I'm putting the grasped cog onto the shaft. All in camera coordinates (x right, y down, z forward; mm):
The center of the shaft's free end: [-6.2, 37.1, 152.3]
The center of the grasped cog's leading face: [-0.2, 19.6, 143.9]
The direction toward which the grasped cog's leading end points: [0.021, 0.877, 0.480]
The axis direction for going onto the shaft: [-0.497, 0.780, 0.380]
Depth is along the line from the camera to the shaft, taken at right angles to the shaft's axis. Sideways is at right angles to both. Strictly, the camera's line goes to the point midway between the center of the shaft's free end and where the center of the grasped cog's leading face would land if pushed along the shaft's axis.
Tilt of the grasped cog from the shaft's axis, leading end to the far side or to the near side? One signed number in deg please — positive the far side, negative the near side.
14
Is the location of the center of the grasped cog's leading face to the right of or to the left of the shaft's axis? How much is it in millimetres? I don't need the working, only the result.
left, 4.2 mm
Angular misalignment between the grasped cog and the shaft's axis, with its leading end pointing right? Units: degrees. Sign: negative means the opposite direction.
28
